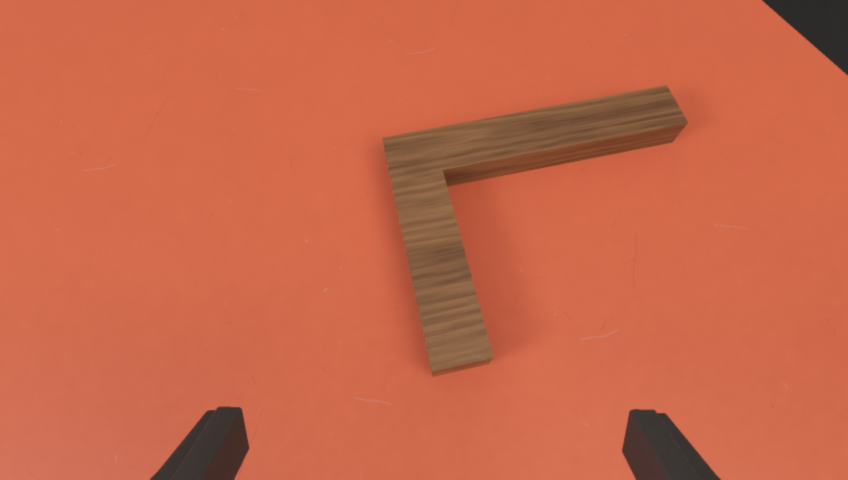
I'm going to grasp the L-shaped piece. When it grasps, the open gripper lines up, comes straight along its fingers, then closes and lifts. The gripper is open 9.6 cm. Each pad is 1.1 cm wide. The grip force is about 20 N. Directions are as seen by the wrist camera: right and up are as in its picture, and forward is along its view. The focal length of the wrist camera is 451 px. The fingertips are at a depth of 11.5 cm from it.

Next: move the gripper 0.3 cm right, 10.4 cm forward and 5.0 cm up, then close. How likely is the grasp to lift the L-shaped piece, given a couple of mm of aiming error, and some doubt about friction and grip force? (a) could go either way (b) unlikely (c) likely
a

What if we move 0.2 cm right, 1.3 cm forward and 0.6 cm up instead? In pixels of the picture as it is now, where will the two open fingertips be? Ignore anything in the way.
[269, 387] and [610, 388]

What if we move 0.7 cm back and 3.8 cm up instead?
[235, 280] and [637, 280]
